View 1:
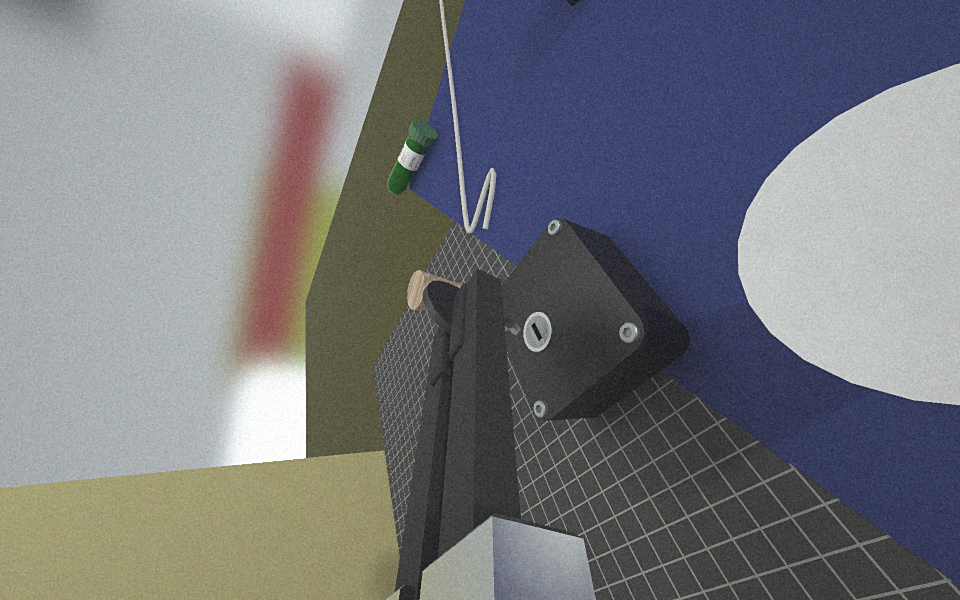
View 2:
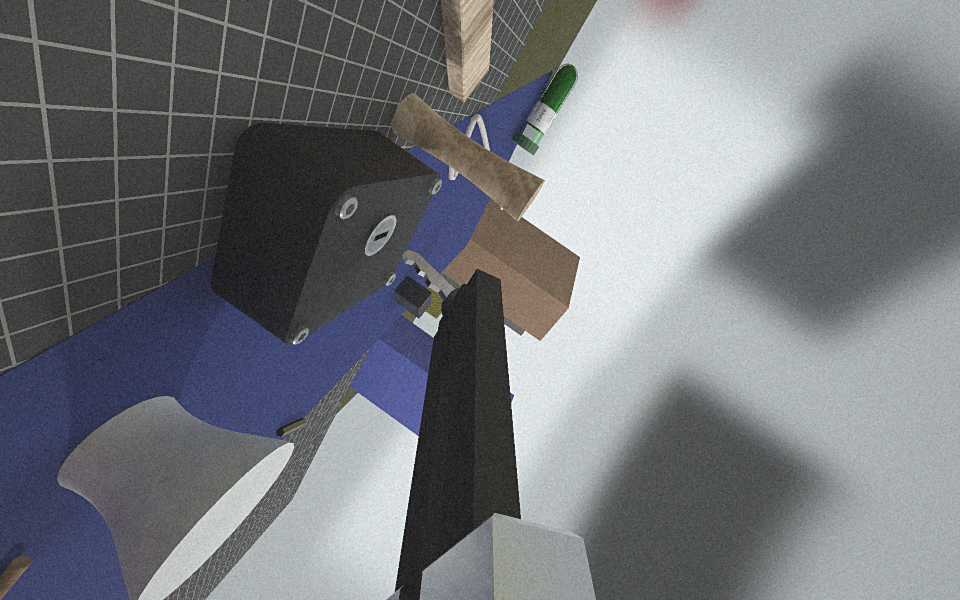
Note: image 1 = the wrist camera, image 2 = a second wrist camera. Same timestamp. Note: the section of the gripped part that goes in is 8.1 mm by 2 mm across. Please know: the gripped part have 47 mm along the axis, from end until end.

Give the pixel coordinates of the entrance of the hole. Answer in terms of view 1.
(536,331)
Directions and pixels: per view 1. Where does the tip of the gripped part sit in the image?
(518,329)
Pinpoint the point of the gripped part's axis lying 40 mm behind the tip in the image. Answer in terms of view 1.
(442,305)
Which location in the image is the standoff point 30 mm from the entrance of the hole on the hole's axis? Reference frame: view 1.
(480,324)
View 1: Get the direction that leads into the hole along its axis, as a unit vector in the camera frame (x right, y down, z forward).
[0.82, 0.14, 0.56]
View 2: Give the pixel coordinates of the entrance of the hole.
(381,235)
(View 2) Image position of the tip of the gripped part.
(405,252)
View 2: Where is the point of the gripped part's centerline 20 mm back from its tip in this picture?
(445,291)
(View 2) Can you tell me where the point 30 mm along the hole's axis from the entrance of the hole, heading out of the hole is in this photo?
(449,284)
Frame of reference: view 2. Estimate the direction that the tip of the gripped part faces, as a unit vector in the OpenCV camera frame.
[-0.72, -0.70, -0.05]
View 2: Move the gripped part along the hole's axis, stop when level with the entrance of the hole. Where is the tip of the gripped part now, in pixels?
(381,235)
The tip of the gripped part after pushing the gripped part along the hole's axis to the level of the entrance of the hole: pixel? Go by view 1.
(536,331)
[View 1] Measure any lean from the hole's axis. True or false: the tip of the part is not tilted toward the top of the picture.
True
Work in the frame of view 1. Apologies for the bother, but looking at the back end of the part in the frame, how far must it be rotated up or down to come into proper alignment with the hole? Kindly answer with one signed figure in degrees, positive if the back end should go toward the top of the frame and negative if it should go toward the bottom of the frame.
-7°
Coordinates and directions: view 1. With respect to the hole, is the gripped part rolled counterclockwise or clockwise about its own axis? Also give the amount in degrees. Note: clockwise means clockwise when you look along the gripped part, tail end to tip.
Counterclockwise, 3°
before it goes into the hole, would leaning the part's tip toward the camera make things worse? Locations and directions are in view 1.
no
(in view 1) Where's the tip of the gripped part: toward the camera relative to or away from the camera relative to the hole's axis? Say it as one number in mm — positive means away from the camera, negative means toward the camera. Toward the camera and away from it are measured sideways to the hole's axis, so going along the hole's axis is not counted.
+0.1
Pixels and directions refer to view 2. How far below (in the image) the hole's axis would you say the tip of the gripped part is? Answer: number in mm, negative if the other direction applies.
-0.1
